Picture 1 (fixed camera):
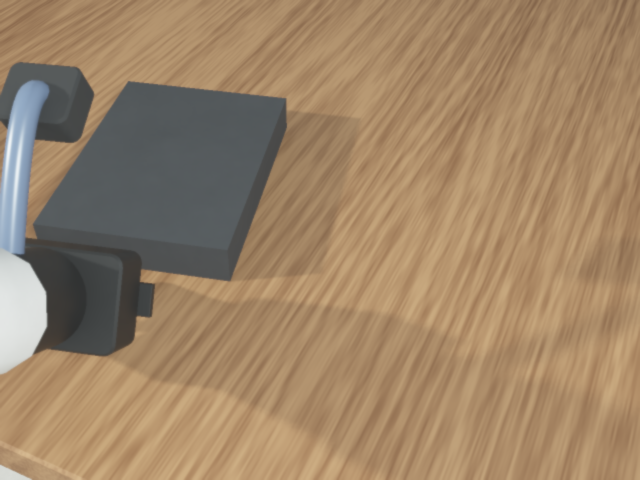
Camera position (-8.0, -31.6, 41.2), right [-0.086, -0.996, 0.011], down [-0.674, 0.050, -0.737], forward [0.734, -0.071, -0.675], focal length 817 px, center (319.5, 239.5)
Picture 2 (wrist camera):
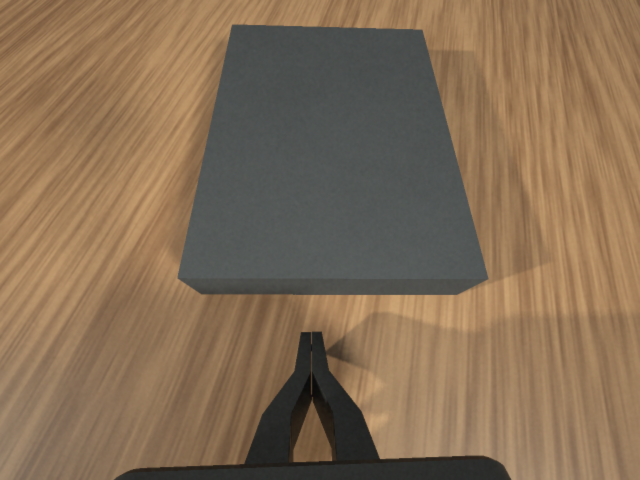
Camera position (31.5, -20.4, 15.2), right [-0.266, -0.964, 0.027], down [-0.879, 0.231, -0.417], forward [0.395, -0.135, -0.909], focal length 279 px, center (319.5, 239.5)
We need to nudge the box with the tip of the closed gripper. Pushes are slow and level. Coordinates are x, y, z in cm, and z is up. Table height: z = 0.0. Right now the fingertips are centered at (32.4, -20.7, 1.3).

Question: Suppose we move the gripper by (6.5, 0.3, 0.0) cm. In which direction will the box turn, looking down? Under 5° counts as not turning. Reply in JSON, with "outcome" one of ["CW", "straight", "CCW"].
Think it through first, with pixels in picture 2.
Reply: The push goes from (311, 346) to (276, 228).
In picture 2, it goes mostly up.
The center of mass is at (329, 141).
The push's line passes left of the center of mass.
Pushing up, left of the center of mass, turns it clockwise.
Answer: {"outcome": "CW"}
